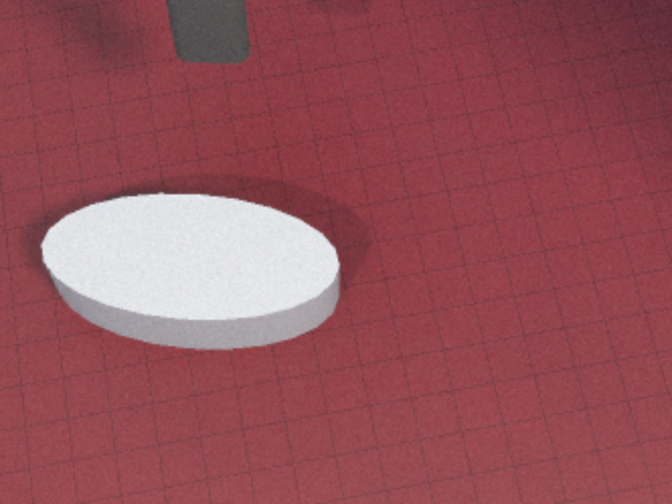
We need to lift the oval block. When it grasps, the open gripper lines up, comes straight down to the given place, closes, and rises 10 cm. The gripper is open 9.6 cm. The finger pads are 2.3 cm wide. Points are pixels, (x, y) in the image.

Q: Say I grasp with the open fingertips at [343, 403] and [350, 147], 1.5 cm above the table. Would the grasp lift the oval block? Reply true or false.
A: false
